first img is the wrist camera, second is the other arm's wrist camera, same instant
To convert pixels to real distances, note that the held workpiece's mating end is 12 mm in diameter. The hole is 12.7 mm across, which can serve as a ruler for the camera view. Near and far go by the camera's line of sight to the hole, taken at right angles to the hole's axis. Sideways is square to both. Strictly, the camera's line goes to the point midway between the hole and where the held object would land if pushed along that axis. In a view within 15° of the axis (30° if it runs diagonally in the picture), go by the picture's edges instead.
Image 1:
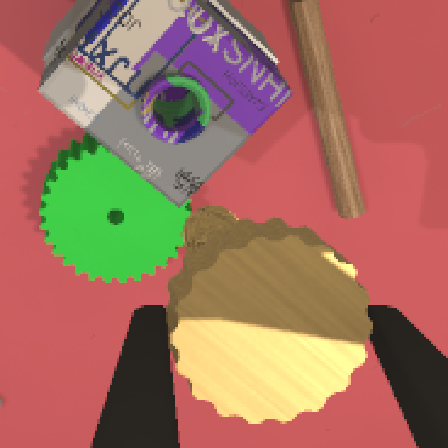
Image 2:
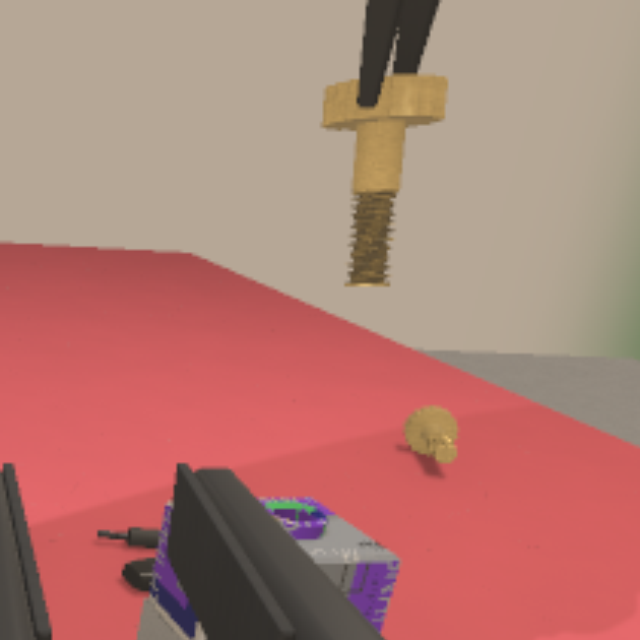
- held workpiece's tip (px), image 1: [210, 233]
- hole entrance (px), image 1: [176, 111]
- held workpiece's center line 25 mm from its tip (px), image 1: [236, 274]
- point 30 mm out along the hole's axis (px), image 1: [183, 150]
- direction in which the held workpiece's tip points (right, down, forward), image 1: [-0.08, -0.31, 0.95]
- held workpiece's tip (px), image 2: [367, 286]
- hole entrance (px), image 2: [295, 512]
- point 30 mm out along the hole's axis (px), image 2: [318, 415]
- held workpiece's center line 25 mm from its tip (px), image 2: [375, 189]
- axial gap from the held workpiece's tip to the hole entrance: 66.9 mm
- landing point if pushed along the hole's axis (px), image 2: [311, 512]
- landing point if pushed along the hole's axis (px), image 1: [188, 124]
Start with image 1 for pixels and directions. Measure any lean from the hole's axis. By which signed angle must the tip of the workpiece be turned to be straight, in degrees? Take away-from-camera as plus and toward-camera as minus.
-8°
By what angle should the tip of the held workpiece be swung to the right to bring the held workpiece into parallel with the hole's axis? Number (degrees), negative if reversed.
6
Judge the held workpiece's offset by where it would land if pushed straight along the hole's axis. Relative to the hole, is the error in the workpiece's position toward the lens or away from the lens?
Away from the lens
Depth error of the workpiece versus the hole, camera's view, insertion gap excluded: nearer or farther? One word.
farther
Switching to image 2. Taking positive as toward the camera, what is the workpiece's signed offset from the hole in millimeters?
-2.4 mm
